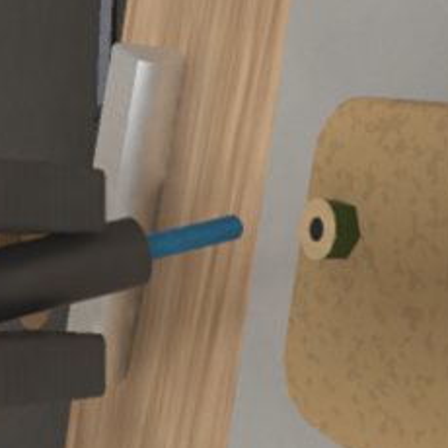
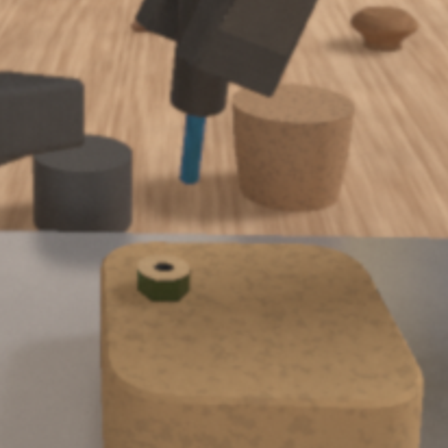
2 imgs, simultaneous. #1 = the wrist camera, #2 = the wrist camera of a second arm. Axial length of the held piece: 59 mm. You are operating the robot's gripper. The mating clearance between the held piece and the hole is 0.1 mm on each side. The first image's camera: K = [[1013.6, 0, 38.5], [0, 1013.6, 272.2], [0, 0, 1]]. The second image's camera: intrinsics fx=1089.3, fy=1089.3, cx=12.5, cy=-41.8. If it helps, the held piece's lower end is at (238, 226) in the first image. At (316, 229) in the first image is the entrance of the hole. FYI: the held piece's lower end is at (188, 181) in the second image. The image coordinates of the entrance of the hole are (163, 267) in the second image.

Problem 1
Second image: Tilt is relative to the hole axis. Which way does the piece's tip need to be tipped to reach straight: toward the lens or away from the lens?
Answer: Toward the lens, by 12.3°.
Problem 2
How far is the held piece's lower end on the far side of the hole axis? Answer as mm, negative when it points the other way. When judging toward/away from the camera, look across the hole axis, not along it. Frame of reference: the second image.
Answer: +2
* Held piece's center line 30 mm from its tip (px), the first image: (62, 269)
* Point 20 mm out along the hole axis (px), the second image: (165, 171)
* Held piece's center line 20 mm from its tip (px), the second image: (198, 92)
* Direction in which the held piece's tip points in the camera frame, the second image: [-0.03, 0.91, 0.41]
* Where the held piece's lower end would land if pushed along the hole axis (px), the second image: (187, 264)
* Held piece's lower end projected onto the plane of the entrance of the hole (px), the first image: (334, 227)
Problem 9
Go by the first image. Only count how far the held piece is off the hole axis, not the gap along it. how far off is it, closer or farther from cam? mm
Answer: closer, 5 mm
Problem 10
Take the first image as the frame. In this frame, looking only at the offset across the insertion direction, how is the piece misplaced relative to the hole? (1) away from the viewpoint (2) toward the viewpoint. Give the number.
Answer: 2
